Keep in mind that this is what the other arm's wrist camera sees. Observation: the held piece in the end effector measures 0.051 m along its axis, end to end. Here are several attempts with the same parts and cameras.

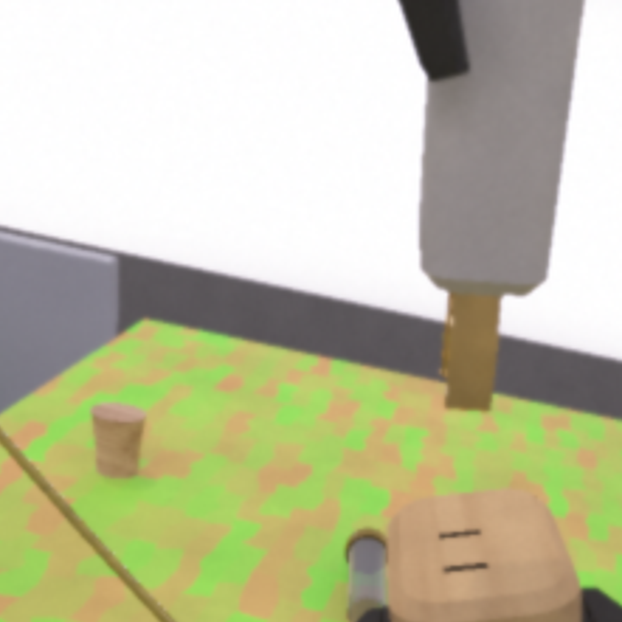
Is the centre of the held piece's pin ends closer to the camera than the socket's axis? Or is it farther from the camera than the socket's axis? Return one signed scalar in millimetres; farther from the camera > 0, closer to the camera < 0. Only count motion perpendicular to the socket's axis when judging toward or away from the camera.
-2.3
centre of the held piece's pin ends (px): (464,392)
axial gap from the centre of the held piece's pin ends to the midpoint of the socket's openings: 25.1 mm

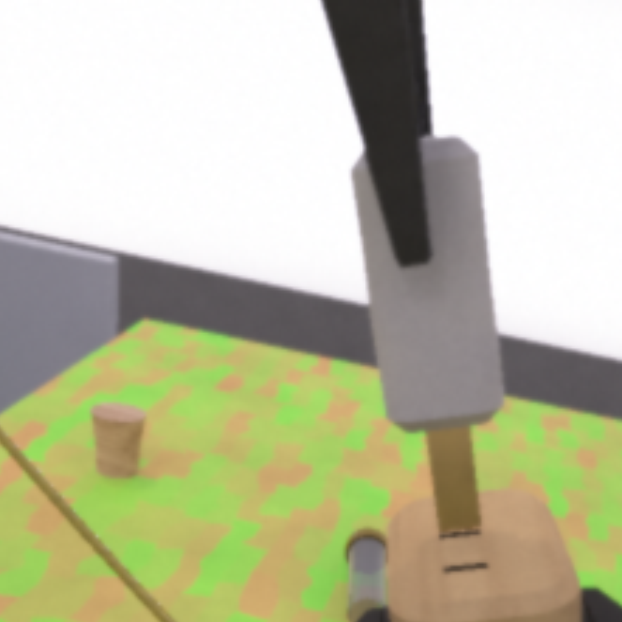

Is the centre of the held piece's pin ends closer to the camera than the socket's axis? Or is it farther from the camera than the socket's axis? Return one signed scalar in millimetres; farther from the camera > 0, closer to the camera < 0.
0.0
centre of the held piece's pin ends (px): (458,513)
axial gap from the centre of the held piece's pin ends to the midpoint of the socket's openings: 6.1 mm

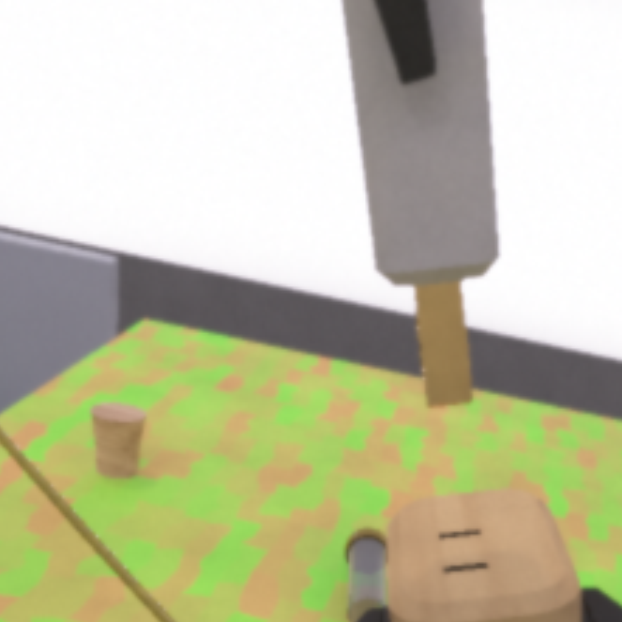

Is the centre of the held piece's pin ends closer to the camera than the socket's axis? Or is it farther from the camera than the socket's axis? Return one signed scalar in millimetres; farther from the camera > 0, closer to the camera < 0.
0.0
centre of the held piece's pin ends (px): (447,392)
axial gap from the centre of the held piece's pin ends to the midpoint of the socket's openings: 24.7 mm

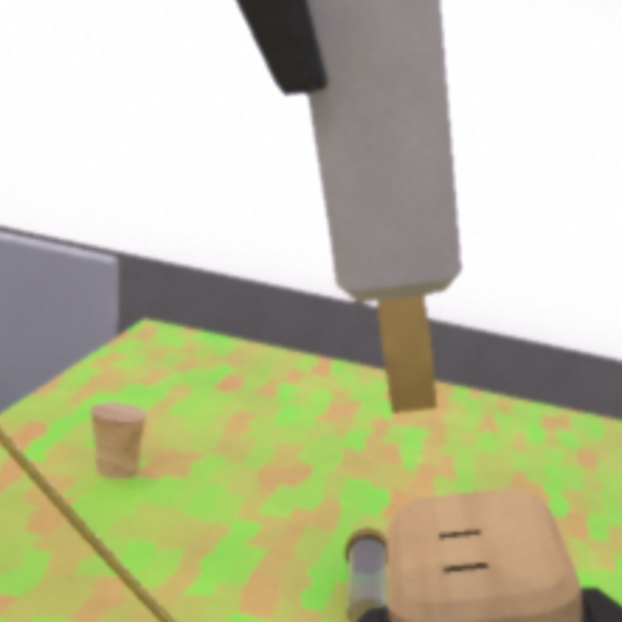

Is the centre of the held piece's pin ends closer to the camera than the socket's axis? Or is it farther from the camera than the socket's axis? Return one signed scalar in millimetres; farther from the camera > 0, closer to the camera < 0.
-0.3
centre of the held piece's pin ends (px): (411,393)
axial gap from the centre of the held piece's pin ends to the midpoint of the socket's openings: 25.2 mm

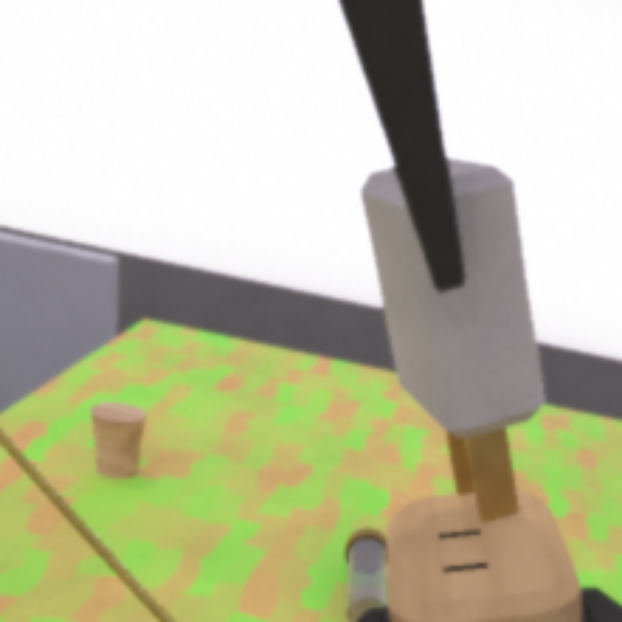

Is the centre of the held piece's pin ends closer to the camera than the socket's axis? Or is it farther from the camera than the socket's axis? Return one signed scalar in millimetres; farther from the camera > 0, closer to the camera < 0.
12.5
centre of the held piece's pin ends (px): (487,503)
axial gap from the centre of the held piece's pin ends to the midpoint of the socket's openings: 2.3 mm

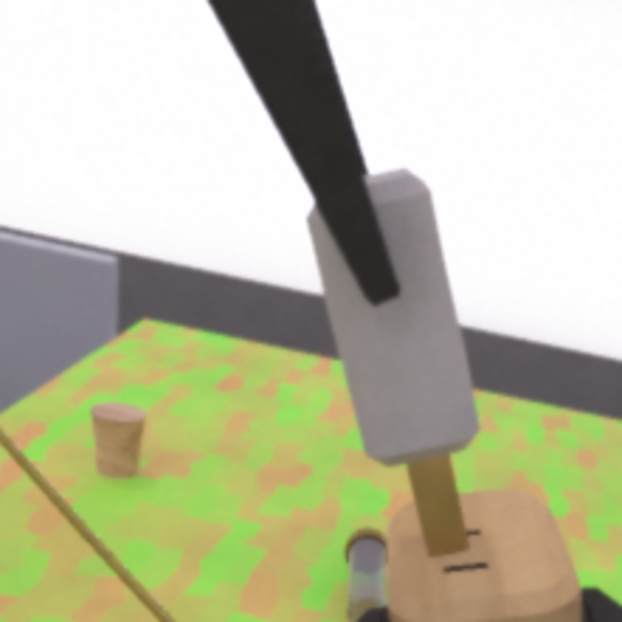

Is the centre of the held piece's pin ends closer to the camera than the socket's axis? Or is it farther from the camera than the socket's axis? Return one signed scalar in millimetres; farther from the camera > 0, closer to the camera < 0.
-0.1
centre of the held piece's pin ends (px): (446,537)
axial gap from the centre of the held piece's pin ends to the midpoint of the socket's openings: 2.5 mm
